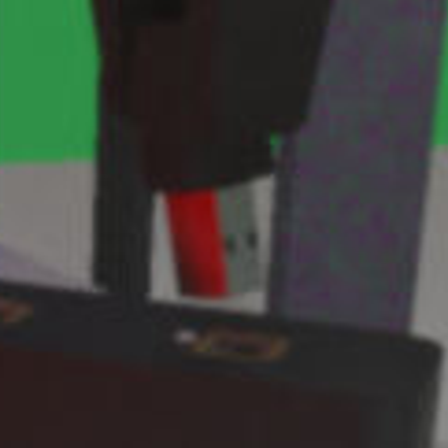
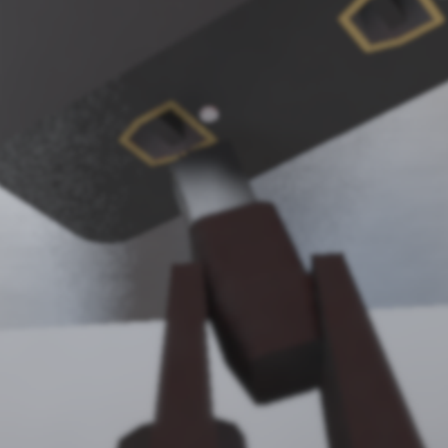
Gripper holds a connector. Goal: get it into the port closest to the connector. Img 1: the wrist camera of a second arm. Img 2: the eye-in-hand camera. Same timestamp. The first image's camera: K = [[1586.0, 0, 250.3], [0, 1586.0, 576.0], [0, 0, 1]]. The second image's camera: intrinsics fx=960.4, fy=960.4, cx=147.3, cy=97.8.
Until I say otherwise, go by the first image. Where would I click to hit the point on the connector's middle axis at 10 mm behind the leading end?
(213, 202)
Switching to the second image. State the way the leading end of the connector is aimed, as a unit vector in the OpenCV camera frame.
[-0.25, -0.63, 0.73]
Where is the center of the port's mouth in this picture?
(164, 136)
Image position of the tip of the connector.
(201, 168)
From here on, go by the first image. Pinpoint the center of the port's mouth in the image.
(242, 345)
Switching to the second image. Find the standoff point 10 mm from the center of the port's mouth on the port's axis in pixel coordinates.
(174, 202)
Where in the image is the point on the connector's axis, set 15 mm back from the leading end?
(241, 262)
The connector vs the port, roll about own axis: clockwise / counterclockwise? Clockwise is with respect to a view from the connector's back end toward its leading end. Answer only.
clockwise
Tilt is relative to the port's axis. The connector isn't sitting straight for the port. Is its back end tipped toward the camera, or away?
Toward
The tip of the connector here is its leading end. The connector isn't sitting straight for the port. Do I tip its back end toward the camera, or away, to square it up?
Away
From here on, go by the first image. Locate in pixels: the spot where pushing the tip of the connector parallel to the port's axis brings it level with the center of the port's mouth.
(222, 337)
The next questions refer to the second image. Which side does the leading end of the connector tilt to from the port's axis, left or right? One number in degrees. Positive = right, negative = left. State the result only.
-10
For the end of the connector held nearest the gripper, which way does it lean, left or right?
right
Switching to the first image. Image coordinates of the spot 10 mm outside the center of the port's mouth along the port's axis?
(248, 257)
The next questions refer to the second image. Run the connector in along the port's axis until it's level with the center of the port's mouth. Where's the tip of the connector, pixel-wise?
(195, 135)
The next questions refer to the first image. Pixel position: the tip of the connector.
(225, 292)
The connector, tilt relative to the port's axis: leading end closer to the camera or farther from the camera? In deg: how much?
3° closer
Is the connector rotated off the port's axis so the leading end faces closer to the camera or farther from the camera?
closer
